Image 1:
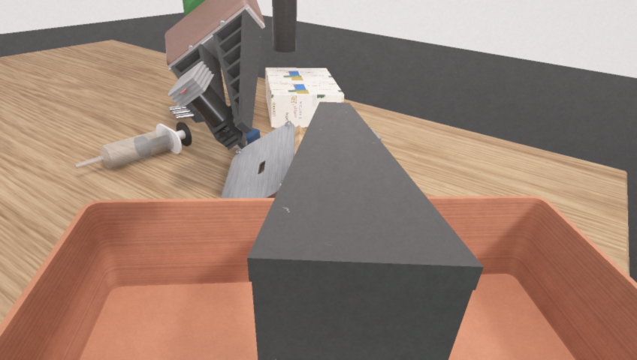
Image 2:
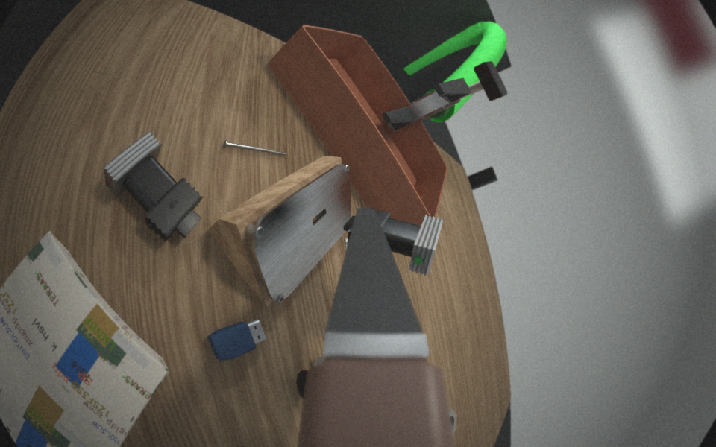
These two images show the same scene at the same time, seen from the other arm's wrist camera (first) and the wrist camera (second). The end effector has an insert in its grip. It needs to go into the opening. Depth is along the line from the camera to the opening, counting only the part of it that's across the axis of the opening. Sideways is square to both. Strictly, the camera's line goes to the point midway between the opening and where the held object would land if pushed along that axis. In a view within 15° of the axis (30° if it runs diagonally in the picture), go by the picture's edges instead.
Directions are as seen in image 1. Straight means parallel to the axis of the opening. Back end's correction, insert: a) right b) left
a

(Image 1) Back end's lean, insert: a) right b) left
b

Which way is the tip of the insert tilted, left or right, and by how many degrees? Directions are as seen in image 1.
Right, 4 degrees
